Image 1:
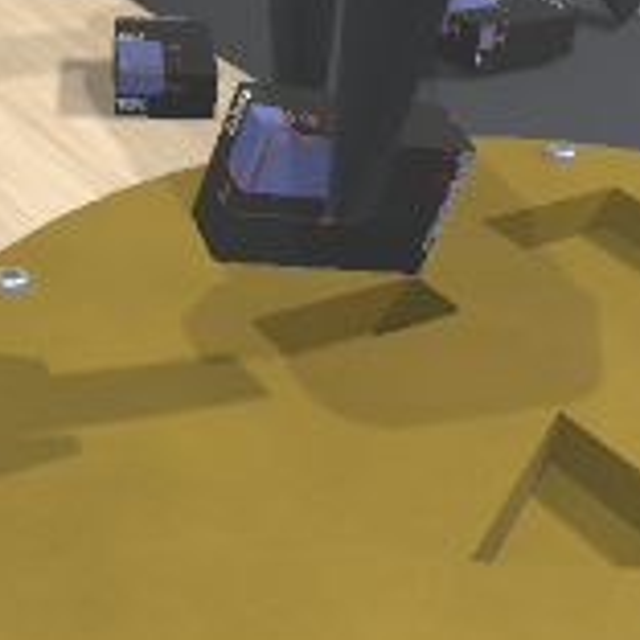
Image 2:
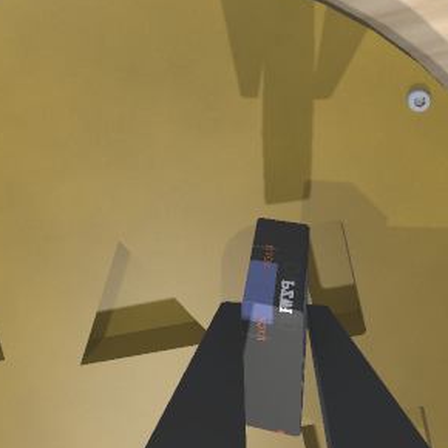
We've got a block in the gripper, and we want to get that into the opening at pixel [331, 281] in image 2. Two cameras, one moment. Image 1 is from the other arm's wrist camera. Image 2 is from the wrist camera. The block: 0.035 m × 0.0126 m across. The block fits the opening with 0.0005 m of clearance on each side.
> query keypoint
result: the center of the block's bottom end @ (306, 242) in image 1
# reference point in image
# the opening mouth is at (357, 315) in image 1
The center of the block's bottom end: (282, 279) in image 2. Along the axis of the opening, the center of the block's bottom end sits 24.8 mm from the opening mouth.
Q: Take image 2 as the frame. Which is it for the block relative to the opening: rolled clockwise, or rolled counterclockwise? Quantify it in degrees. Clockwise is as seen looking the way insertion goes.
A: 13° clockwise
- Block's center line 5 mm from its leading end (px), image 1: (317, 215)
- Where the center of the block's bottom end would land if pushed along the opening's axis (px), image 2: (274, 219)

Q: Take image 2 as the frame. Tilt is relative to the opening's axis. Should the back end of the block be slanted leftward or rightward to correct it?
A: It should be slanted rightward.

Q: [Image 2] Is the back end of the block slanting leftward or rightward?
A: It slants leftward.
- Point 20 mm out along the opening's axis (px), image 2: (344, 335)

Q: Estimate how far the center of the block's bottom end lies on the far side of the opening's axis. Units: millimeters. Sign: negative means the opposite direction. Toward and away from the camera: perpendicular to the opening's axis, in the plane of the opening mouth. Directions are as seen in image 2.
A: -21

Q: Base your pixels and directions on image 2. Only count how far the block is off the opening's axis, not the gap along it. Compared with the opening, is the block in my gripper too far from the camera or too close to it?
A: It's too close to the camera.
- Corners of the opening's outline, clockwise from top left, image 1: (246, 320), (415, 275), (464, 311), (292, 361)
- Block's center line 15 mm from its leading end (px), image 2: (276, 335)

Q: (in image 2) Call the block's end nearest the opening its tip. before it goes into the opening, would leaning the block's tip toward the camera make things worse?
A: yes

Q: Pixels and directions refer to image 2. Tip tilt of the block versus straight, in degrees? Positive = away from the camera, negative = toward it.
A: -9°
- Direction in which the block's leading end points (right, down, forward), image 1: [-0.31, 0.85, 0.43]
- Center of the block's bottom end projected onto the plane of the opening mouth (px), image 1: (291, 383)
